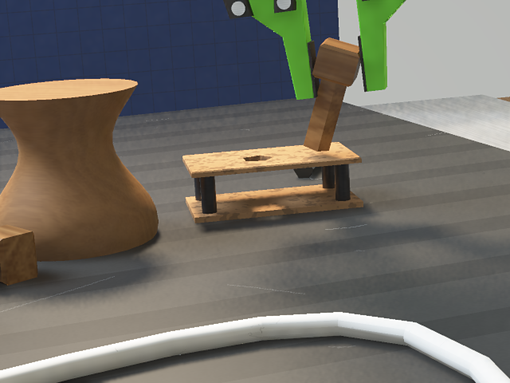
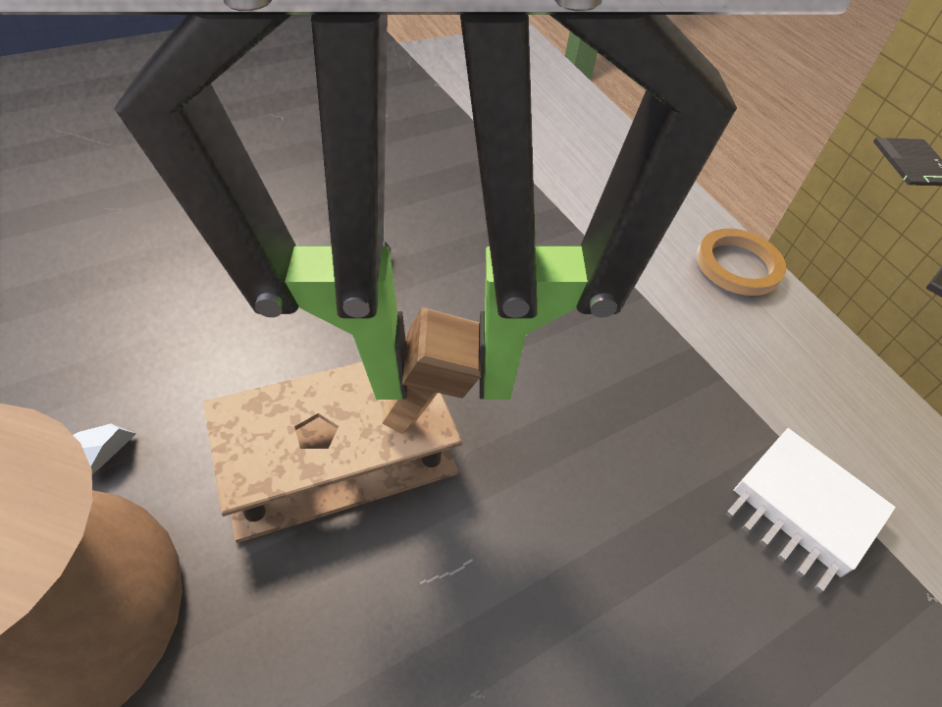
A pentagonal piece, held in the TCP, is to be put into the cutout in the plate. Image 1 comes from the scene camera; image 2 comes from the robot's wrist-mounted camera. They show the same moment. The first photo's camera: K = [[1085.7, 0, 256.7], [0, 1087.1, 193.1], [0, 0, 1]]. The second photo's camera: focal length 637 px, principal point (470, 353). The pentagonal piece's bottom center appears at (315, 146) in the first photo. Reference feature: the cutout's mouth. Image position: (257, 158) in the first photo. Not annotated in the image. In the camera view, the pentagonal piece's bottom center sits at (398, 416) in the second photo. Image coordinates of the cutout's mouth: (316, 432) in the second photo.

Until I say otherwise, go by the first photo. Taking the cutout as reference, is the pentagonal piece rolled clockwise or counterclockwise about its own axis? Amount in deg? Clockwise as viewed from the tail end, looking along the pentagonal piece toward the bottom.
clockwise, 21 degrees
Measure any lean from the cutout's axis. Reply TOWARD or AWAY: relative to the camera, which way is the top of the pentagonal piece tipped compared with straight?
TOWARD
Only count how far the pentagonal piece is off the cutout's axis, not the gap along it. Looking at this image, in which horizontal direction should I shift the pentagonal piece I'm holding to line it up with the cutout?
To the left.
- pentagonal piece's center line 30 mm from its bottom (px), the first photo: (338, 61)
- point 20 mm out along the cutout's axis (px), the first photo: (253, 99)
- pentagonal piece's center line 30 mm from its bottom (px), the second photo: (442, 352)
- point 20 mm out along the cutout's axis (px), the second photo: (306, 383)
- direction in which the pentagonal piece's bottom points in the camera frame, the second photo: [-0.39, 0.51, 0.77]
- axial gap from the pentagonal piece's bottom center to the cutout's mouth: 2.9 mm
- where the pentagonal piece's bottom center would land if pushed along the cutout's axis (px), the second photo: (398, 422)
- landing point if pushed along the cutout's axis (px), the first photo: (315, 155)
